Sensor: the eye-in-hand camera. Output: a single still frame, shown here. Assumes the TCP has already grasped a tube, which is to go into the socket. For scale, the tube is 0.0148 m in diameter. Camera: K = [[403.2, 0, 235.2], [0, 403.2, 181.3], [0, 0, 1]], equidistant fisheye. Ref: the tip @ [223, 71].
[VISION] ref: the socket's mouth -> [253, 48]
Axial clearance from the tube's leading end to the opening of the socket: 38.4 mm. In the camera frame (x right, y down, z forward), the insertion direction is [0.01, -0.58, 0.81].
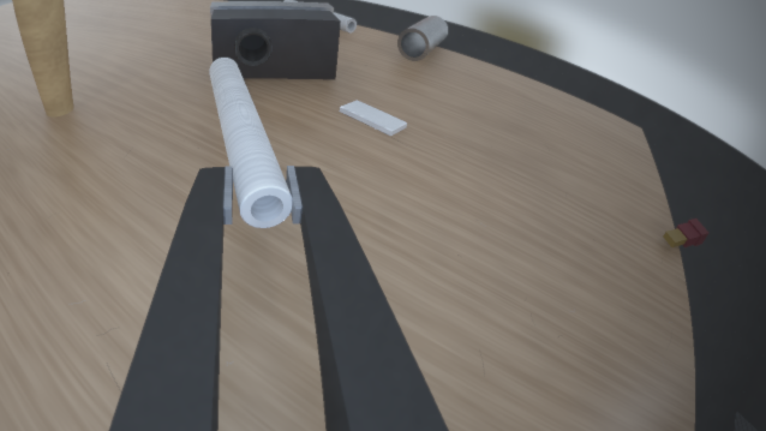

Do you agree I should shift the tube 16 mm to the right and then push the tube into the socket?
No. Tilt the tube's rear end 8° to the left, pivoting on its tip. Then make that move, and push it straight in.
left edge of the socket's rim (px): [238, 49]
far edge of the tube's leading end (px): [224, 84]
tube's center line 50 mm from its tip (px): [237, 112]
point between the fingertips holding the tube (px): [259, 173]
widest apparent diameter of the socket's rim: 29 px
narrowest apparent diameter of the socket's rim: 27 px
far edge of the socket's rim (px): [253, 62]
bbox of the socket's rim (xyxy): [239, 35, 267, 62]
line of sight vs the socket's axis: 17°
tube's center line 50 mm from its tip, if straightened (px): [220, 114]
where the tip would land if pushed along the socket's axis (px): [225, 49]
